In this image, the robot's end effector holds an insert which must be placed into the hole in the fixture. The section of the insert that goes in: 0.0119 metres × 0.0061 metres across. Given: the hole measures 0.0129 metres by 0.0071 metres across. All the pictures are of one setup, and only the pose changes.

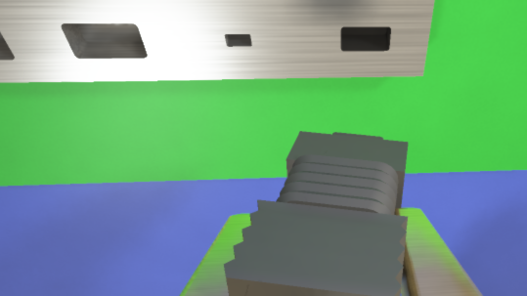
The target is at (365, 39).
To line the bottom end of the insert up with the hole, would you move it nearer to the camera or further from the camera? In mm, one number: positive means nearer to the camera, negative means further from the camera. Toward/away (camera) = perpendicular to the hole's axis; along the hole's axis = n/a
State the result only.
+8.4

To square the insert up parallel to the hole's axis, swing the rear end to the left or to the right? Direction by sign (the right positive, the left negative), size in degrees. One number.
+10

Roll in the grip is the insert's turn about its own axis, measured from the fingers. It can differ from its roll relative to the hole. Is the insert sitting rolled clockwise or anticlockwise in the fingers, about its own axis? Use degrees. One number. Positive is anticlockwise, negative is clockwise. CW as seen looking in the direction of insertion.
-1

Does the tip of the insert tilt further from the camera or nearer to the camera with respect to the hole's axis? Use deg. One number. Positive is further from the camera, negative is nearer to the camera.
+15
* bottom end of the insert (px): (357, 145)
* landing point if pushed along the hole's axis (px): (350, 68)
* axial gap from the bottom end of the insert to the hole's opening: 30.1 mm

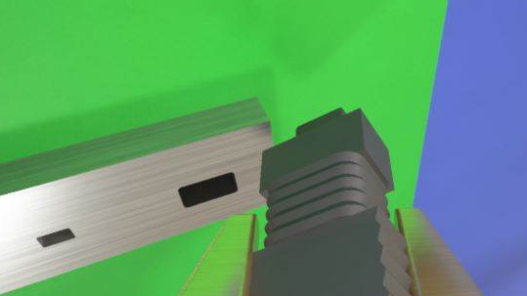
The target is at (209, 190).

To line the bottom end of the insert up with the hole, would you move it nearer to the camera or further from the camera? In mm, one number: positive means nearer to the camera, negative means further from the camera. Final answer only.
-6.9

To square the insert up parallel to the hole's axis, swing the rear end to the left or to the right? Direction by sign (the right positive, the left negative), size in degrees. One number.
+21

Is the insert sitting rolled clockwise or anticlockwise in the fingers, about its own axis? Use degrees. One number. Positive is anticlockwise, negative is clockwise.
+29

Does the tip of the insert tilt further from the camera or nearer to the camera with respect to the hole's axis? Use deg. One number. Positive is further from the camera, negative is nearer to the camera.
+5
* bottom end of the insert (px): (325, 125)
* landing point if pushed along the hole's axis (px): (317, 114)
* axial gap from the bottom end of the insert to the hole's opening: 4.4 mm

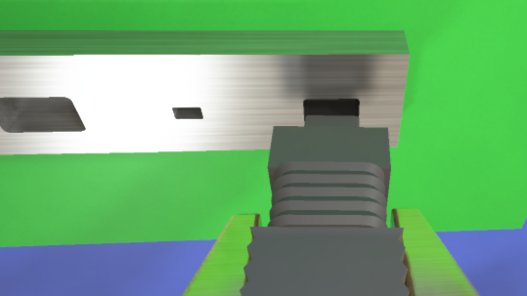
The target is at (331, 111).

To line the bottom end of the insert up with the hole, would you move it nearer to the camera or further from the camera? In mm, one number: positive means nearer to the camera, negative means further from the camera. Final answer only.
-0.3

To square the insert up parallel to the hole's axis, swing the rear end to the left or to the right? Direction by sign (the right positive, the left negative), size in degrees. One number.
+3

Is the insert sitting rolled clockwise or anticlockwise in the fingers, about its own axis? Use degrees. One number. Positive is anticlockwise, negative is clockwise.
0

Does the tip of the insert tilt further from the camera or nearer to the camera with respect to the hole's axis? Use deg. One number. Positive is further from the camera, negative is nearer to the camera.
0
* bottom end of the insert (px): (332, 125)
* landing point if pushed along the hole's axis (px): (331, 110)
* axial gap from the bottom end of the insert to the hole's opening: 5.3 mm

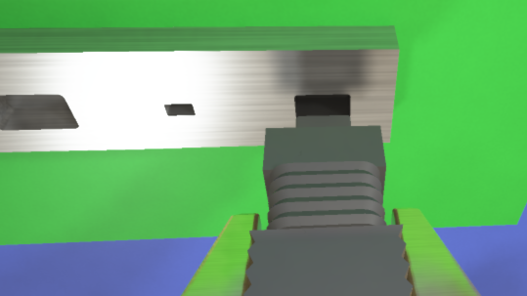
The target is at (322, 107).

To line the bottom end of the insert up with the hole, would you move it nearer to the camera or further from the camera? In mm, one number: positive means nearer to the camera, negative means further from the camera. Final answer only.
0.0

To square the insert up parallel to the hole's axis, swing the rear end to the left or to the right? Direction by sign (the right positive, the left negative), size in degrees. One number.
0

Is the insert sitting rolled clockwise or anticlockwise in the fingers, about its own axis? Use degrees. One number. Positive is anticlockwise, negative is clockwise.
0

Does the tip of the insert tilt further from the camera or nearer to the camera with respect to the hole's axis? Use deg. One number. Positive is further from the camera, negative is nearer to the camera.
0
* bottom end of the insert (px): (323, 125)
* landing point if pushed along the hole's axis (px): (322, 107)
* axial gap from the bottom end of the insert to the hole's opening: 6.5 mm

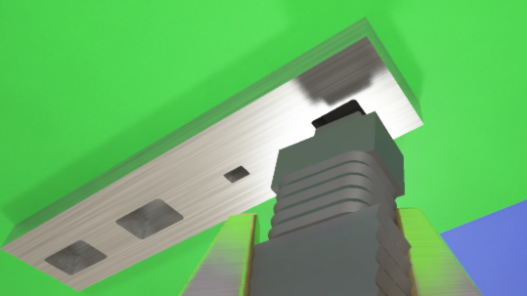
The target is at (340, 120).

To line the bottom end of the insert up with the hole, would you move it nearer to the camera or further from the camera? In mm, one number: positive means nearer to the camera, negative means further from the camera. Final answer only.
-2.7

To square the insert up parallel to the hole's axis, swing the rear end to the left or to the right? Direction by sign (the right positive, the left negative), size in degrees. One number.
+3

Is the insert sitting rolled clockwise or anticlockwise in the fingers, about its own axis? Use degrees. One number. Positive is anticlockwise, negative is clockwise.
+30

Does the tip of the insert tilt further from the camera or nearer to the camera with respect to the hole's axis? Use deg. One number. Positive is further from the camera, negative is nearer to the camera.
-2
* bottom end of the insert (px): (343, 129)
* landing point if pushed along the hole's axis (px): (343, 111)
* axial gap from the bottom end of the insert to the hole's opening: 6.9 mm

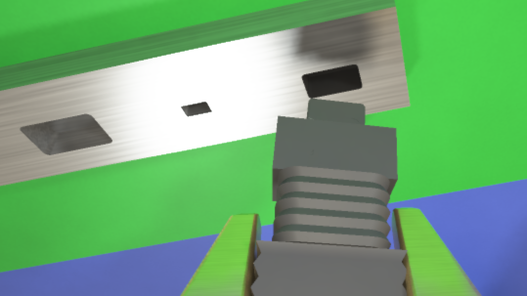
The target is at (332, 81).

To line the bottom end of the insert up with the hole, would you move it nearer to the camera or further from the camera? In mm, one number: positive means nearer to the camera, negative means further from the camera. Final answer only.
-0.4

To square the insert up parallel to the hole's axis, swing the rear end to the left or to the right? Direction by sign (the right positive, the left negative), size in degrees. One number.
+5

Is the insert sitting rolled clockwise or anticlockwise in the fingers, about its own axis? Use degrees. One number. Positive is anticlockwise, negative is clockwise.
-6

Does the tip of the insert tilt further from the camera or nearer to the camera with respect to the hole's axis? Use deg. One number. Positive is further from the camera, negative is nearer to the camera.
-11
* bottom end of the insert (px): (335, 109)
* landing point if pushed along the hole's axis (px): (333, 80)
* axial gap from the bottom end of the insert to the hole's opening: 9.8 mm

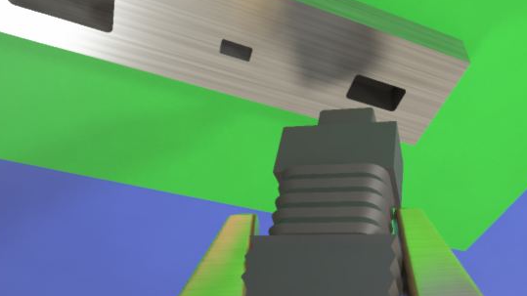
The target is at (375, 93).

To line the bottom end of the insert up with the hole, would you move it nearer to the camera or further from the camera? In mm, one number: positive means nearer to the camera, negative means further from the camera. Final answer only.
-1.2

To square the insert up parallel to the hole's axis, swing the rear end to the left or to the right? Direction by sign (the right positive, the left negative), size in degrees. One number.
+10

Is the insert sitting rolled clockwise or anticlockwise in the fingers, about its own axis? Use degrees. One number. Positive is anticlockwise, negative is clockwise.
+12

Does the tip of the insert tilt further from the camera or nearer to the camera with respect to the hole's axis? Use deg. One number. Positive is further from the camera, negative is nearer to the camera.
-5
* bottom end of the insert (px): (349, 118)
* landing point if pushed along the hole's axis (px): (347, 93)
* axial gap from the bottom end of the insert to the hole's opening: 8.8 mm

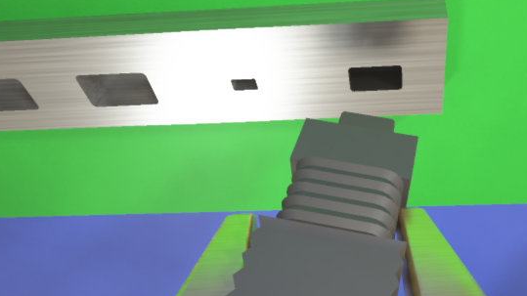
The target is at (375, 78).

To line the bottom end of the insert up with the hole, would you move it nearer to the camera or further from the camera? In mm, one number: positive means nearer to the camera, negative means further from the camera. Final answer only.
+0.7

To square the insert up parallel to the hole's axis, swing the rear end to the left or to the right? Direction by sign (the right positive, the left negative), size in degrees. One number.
+10

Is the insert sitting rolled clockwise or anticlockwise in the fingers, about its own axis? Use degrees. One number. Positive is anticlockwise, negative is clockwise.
0

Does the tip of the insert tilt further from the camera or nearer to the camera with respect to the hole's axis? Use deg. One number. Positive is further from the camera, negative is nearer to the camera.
-1
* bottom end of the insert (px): (368, 125)
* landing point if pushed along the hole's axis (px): (369, 81)
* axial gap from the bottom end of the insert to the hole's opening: 15.9 mm
